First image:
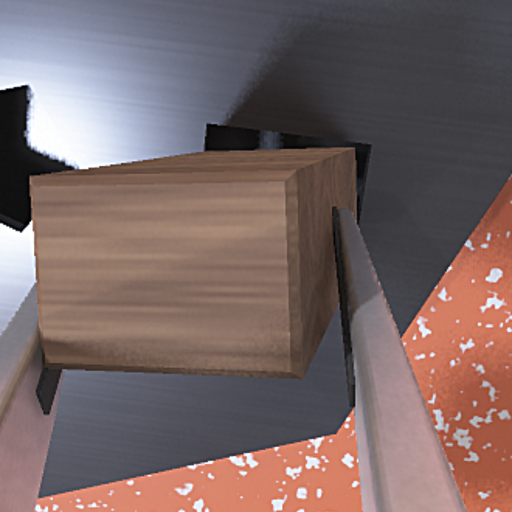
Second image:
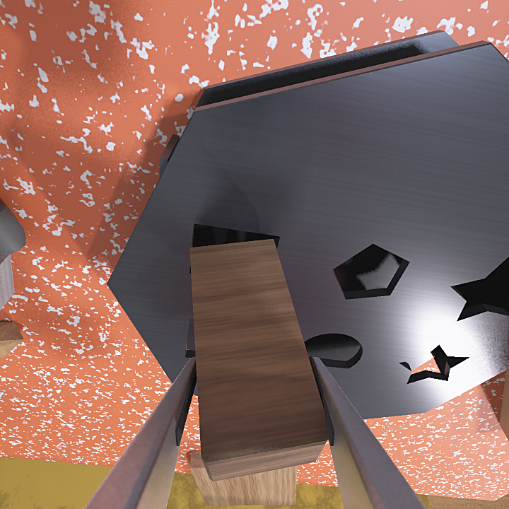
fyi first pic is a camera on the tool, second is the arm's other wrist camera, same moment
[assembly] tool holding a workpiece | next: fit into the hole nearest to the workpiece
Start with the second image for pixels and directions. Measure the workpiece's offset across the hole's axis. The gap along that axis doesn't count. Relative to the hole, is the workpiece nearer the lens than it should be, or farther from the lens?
Nearer

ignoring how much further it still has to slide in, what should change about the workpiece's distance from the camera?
make it farther

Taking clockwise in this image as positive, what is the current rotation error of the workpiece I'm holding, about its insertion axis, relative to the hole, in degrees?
-10°

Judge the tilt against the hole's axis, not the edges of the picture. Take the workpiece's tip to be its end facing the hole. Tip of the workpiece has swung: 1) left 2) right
1

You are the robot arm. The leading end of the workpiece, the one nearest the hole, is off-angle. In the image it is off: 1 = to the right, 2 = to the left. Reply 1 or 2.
2

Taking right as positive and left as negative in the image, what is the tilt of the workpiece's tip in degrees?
-10°

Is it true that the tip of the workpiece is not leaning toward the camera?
No
